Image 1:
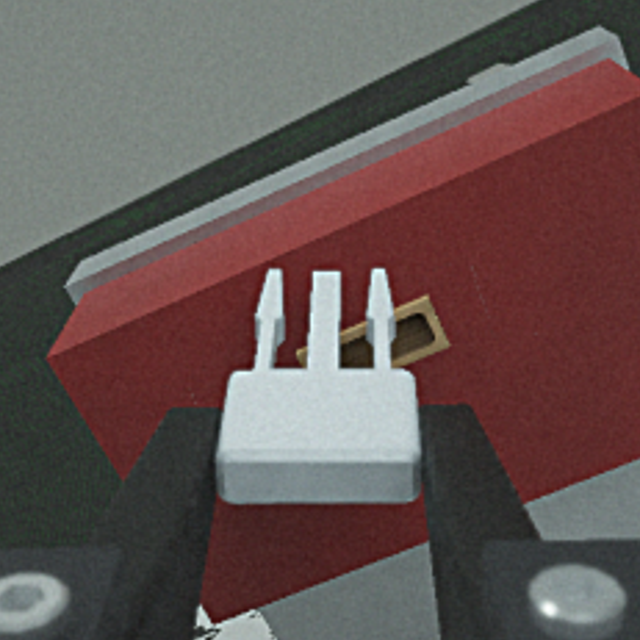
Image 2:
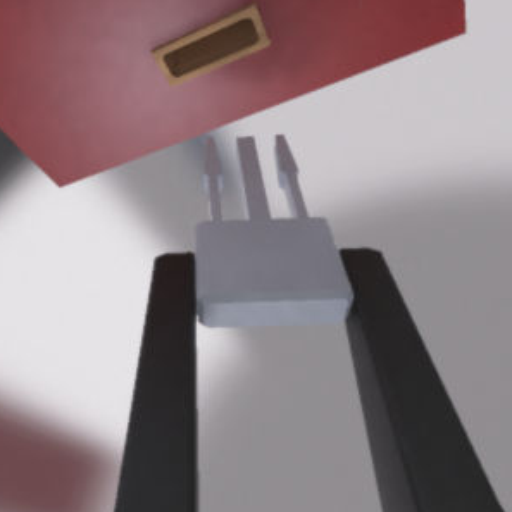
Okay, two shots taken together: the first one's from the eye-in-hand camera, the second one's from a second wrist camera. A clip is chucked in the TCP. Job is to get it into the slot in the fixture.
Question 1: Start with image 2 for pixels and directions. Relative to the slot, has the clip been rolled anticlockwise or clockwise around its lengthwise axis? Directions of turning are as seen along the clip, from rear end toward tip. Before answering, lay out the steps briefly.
Across its tip, its midline runs from [205, 146] to [283, 143]
Matched to the slot, that would run from [209, 159] to [281, 129]
So it's rolled about 24° clockwise
So: clockwise

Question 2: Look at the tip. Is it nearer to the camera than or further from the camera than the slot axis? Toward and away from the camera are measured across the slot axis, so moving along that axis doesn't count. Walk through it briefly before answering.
Image 2: tip at [244, 144], slot at [210, 49]
Image 1: tip at [327, 284], slot at [372, 350]
Let g be the gap along the axis, d the offset away from image 2's camera, and s the offset to the right in image 2
s ≈ 5.7 mm
In image 2 it looks 20.2 mm out along the axis: 0.49 g + 0.87 d - 0.05 s = 20.2
In image 1 it looks -10.4 mm out along the axis: 0.4 g - 0.92 d + 0.01 s = -10.4
Solving: g = 12.2 mm, d = 16.7 mm
So: further

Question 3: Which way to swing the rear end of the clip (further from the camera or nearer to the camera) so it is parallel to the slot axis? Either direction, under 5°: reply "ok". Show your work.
If it were straight, the clip would be seen about 40° from end-on
It's seen about 32° from end-on
Its rear end leans 40 - 32 = 8° nearer to the camera, so its tip points further from the camera
So: further

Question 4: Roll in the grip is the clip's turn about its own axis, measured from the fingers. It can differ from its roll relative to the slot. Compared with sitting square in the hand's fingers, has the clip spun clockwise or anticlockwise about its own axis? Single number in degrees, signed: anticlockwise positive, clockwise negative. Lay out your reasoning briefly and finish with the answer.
Across its tip, its midline runs from [205, 146] to [283, 143]
Square in the fingers, that would run from [205, 146] to [283, 143]
So it's rolled about 0°
So: 0
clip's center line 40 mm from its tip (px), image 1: [320, 445]
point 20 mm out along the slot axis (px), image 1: [377, 404]
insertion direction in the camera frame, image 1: [-0.03, -0.41, 0.91]
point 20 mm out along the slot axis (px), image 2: [212, 105]
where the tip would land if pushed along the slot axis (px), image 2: [240, 111]
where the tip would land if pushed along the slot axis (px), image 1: [327, 257]

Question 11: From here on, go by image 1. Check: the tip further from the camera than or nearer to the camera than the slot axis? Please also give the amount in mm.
nearer, 16.3 mm

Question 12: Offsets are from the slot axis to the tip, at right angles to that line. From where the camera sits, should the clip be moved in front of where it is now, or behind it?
behind
